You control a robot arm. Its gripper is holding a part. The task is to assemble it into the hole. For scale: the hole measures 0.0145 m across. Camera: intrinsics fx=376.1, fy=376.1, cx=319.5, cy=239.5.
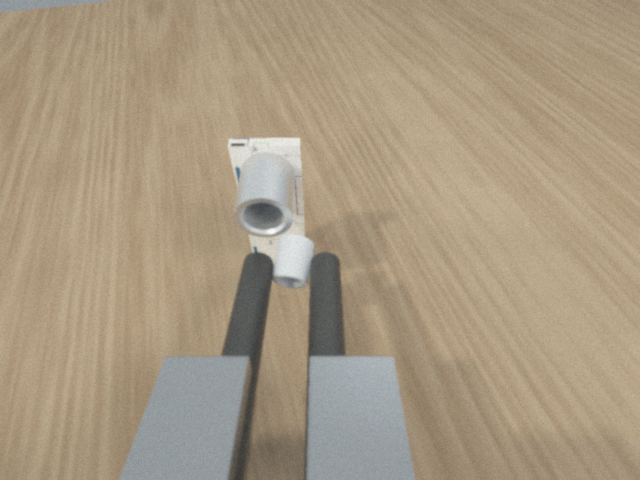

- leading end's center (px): [296, 243]
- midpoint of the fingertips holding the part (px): [292, 265]
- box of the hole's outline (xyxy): [242, 204, 284, 232]
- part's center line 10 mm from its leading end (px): [292, 267]
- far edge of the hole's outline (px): [263, 232]
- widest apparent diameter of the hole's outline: 41 px
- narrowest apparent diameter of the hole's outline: 27 px
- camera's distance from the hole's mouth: 13.5 cm
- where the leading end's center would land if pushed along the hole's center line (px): [296, 237]
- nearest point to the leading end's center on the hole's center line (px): [263, 224]
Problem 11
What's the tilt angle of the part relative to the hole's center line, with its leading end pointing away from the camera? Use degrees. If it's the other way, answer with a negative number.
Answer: -13
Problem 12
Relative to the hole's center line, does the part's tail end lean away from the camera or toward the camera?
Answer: away
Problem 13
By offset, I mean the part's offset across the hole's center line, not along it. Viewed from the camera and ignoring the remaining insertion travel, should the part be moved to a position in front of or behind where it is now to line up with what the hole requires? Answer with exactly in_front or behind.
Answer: in_front
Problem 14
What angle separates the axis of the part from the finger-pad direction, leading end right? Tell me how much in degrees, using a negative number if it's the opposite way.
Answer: 7
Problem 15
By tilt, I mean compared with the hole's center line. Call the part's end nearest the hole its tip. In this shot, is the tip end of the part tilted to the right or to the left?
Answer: It's tilted to the right.
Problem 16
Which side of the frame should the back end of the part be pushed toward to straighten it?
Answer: Right
